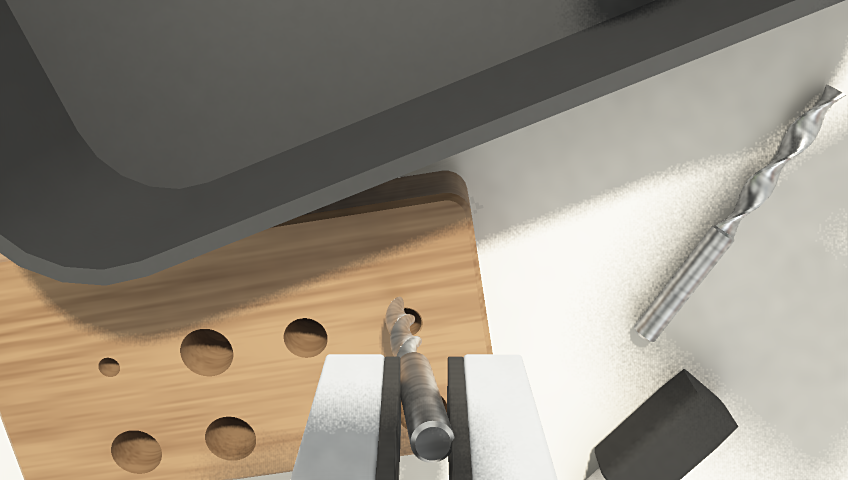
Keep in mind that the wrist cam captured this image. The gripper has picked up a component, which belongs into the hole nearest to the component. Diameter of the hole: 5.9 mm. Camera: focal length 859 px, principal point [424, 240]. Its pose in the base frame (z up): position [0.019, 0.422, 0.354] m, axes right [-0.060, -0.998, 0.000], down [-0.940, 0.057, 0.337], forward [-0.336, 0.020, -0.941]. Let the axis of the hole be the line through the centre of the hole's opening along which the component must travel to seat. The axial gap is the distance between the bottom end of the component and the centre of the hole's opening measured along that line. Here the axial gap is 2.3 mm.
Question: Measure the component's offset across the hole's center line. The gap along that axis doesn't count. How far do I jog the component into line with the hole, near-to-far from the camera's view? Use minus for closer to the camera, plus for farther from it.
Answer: +3.7 mm
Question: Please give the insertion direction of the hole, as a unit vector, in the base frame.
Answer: [0.00, 0.00, -1.00]
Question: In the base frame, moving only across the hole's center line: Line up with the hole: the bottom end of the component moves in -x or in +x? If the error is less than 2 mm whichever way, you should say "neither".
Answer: -x
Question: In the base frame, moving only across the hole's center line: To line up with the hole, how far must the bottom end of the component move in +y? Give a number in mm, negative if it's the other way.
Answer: -1.2
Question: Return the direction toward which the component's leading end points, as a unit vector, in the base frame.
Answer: [-0.16, 0.11, -0.98]
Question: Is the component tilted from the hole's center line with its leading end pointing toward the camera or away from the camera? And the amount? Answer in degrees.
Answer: away, 10 deg
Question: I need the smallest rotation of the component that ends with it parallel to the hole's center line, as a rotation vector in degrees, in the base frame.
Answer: [-6, -9, 0]
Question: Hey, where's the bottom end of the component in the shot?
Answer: [397, 309]
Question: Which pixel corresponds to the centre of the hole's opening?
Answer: [405, 323]
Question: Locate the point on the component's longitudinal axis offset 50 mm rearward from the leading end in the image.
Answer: [424, 413]
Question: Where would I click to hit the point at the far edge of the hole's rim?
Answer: [404, 337]
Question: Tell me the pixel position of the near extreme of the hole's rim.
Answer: [406, 308]
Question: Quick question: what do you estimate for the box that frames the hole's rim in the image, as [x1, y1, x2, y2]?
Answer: [389, 308, 421, 337]
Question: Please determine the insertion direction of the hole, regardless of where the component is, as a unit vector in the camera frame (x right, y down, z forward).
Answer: [0.00, -0.34, 0.94]
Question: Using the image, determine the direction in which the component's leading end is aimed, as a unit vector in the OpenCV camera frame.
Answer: [-0.10, -0.18, 0.98]
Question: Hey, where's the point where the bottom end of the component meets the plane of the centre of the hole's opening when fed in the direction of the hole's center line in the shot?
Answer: [397, 304]
